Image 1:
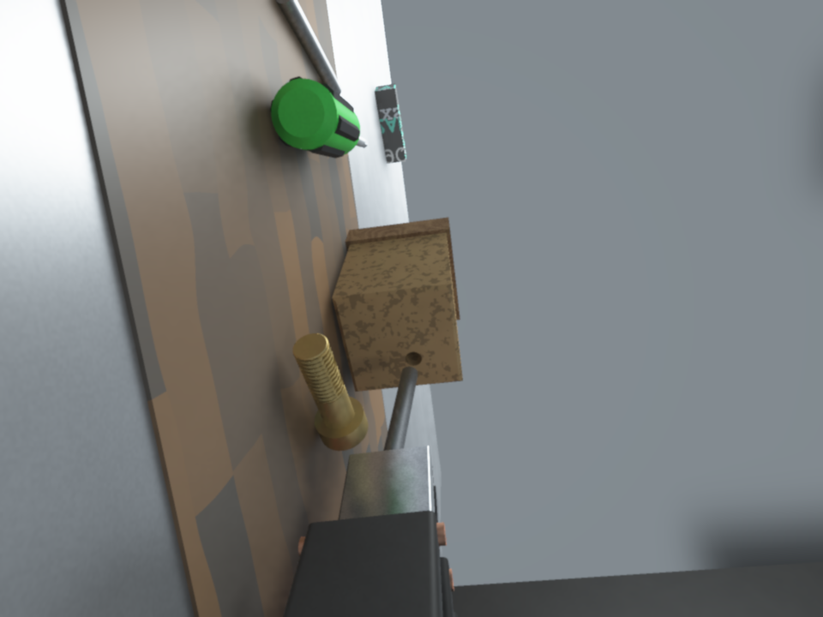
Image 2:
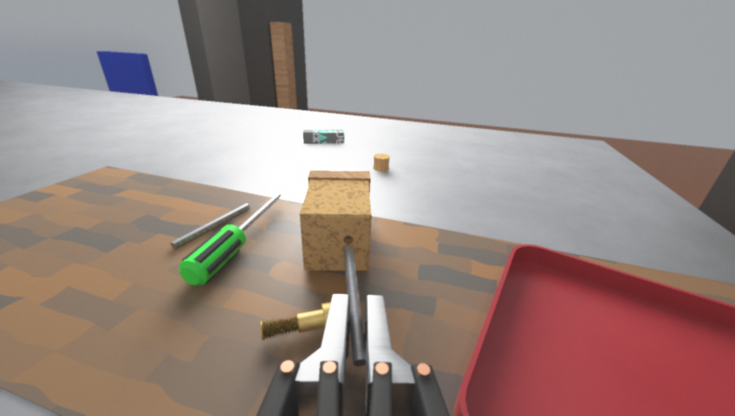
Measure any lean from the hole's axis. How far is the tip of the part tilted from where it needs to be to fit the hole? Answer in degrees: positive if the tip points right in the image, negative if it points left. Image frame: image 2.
-5°

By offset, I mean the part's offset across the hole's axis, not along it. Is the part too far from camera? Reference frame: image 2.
Yes

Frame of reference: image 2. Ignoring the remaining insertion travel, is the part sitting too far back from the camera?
Yes.

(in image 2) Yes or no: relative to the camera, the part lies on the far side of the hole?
Yes

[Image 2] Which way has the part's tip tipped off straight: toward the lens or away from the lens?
Toward the lens, by 8°.

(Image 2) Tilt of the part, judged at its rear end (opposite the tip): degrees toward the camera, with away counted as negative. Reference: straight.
-8°

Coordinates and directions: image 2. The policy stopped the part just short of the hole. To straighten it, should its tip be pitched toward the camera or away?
Its tip should be pitched away from the camera.
